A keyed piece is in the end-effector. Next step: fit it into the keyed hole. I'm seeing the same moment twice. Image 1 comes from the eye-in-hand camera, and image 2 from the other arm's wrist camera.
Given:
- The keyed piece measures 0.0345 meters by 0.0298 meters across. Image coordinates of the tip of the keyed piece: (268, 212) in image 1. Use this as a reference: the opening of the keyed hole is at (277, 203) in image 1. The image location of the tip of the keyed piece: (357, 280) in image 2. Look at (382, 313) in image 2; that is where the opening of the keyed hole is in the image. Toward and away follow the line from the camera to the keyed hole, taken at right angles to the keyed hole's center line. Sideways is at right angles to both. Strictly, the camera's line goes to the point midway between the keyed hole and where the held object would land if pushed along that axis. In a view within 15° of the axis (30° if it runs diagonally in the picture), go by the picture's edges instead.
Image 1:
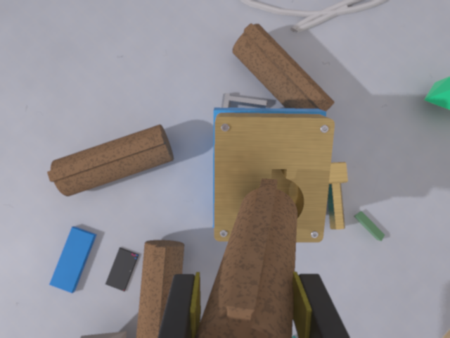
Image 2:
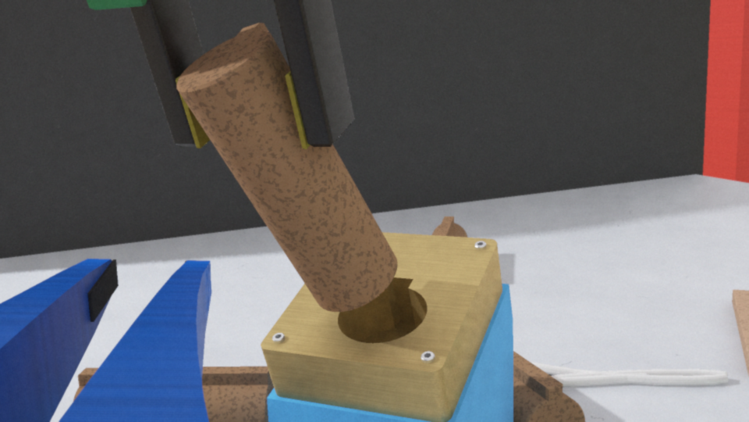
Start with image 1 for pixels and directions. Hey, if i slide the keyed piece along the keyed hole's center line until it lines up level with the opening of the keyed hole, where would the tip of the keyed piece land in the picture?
(265, 203)
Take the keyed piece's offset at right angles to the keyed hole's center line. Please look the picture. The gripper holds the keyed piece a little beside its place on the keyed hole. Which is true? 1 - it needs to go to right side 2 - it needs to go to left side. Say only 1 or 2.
1
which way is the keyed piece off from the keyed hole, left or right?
left
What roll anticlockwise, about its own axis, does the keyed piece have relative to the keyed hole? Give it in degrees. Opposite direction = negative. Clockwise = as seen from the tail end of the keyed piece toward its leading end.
1
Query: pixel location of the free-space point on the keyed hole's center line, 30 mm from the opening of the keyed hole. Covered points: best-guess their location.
(286, 226)
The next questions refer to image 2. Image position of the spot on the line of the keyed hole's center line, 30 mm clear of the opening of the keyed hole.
(365, 237)
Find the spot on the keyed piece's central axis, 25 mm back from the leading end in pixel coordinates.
(322, 223)
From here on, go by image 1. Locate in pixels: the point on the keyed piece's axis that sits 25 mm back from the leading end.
(263, 240)
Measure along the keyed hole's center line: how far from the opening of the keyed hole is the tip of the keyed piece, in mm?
12.9 mm
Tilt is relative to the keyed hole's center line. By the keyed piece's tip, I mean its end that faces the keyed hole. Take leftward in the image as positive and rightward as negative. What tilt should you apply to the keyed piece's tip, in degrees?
15°
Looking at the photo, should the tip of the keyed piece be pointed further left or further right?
It should be pointed further left.
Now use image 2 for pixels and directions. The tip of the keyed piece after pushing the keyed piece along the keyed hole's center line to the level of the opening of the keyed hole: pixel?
(364, 311)
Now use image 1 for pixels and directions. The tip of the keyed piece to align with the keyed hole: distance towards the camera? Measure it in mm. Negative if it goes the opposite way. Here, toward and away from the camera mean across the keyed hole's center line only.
-2.5
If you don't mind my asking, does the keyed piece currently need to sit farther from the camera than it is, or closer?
farther
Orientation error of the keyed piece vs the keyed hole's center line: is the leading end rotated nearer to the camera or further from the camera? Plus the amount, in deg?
4° nearer
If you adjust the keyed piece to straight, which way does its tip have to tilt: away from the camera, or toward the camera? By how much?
Away from the camera, 4 degrees
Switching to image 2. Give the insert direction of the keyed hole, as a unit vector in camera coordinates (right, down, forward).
[0.18, 0.85, 0.49]
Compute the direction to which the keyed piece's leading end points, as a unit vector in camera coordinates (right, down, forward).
[0.42, 0.75, 0.51]
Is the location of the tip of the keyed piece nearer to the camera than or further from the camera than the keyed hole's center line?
Further
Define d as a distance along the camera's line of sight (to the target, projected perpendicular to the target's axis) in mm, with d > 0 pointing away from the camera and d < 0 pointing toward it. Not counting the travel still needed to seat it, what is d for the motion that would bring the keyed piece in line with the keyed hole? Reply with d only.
-3.3
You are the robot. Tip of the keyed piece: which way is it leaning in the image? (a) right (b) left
a
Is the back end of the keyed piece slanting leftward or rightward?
It slants leftward.
